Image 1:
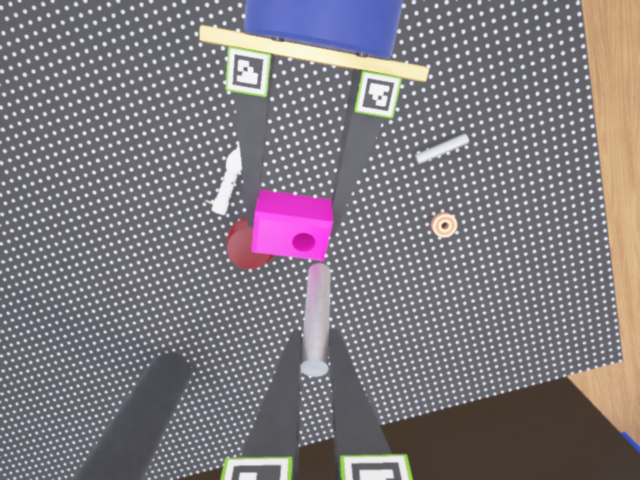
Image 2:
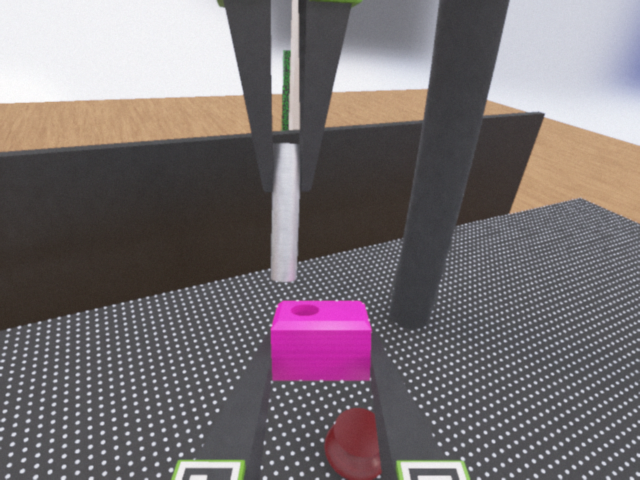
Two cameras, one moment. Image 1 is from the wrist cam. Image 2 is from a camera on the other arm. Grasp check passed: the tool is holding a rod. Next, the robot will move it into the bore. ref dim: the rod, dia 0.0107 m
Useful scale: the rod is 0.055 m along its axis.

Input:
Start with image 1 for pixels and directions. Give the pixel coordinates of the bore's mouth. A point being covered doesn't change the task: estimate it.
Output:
x=303, y=242
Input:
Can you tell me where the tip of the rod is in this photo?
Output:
x=319, y=271
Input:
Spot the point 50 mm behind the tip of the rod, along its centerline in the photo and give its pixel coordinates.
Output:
x=314, y=358
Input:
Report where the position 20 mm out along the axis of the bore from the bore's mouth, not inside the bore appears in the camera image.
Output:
x=303, y=268
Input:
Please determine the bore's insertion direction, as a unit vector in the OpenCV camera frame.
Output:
[-0.02, -0.59, 0.81]
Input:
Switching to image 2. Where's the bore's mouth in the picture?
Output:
x=305, y=310
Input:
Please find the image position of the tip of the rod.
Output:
x=283, y=278
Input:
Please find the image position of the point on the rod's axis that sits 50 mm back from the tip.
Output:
x=287, y=156
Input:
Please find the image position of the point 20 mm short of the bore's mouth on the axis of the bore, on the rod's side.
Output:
x=304, y=262
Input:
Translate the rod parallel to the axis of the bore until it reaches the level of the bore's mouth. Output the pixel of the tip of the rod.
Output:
x=284, y=301
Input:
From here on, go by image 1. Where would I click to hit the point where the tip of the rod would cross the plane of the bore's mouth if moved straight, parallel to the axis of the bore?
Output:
x=319, y=258
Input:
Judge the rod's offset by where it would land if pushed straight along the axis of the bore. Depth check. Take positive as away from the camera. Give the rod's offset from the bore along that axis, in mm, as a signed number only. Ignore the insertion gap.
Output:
+10.0
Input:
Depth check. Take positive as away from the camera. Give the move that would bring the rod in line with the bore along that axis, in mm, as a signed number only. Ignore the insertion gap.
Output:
-10.0
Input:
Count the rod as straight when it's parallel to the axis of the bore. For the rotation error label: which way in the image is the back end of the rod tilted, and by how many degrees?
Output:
Left, 3.1°
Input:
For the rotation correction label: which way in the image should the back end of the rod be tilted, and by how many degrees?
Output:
Right, 3.1°
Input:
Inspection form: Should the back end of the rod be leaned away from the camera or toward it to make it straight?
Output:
The back end should be leaned 1.5° toward the camera.
